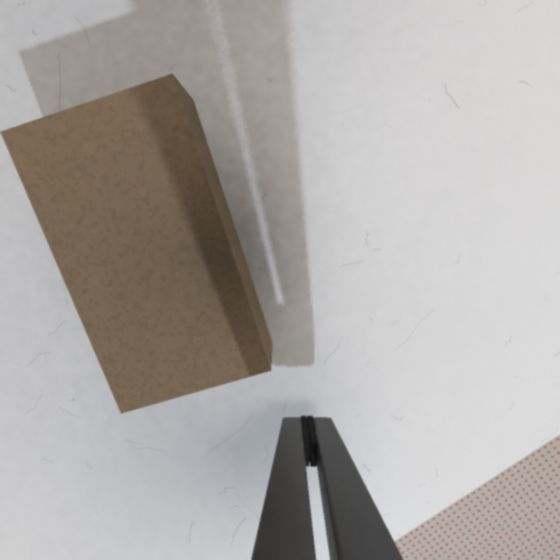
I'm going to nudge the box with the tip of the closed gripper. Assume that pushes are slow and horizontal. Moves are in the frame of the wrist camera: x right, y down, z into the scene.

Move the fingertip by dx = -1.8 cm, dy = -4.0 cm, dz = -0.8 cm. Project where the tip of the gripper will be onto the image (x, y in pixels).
[252, 313]

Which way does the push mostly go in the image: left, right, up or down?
up

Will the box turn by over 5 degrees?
Yes

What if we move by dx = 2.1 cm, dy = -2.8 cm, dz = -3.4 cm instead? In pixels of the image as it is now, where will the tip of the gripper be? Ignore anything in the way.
[398, 372]

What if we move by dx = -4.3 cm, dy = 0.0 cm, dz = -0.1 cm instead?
[183, 427]
